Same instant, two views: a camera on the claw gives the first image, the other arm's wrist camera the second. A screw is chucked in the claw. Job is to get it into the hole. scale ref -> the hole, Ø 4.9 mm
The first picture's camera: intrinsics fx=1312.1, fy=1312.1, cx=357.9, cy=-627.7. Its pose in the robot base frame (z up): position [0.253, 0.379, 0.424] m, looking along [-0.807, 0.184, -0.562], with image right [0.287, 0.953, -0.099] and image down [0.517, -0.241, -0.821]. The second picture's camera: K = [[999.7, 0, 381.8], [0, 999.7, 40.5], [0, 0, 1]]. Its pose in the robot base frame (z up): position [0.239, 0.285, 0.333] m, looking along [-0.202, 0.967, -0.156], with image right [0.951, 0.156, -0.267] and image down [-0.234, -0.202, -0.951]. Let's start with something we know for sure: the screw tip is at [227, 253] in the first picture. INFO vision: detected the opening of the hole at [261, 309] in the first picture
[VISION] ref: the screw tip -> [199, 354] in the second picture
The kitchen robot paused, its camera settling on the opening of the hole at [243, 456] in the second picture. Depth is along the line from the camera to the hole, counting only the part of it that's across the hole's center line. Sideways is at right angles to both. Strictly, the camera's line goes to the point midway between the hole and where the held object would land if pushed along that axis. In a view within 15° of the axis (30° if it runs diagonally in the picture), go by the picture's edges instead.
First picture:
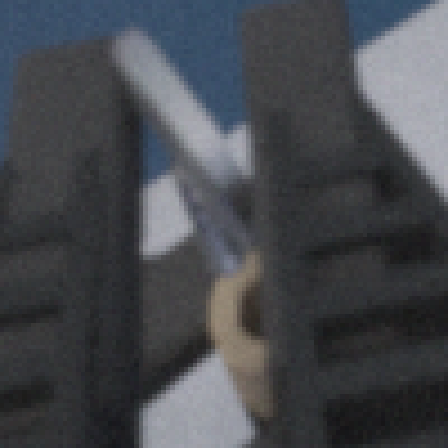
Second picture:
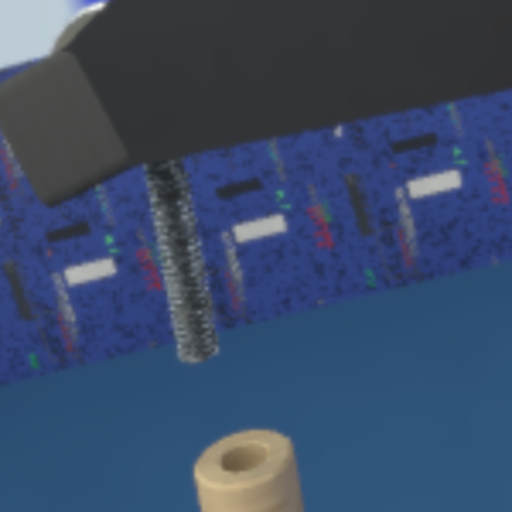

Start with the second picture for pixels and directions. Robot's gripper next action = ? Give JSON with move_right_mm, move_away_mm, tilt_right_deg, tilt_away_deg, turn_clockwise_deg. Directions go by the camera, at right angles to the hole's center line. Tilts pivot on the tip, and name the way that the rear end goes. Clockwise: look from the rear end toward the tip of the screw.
{"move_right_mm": 2.4, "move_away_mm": 0.7, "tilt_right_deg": 0, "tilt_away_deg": 0, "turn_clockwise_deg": 0}
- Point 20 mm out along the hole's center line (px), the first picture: [240, 242]
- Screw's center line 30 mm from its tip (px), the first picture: [183, 128]
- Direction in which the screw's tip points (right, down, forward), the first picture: [0.05, 0.75, 0.66]
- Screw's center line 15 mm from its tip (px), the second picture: [172, 207]
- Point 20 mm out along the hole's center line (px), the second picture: [209, 268]
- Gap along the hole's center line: 12.0 mm
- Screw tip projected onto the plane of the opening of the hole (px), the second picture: [220, 466]
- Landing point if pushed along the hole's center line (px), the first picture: [241, 292]
